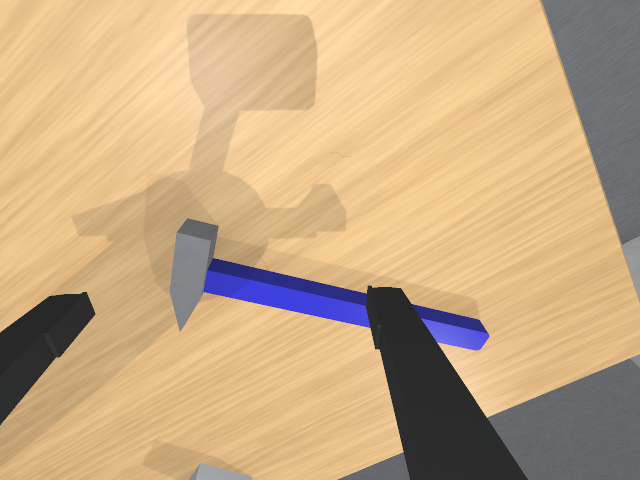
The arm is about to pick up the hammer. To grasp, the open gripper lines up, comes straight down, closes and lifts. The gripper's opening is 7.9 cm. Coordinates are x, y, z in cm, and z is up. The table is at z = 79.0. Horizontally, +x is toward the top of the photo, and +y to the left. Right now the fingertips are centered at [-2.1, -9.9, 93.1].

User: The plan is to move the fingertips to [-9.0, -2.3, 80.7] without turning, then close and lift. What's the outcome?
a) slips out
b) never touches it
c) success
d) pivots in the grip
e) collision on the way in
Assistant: c

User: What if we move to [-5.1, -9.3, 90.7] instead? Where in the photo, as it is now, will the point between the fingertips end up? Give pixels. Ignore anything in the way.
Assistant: [238, 321]

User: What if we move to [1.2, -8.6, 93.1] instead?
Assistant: [160, 193]

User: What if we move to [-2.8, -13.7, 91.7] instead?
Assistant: [354, 287]

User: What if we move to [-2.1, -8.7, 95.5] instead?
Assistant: [154, 365]
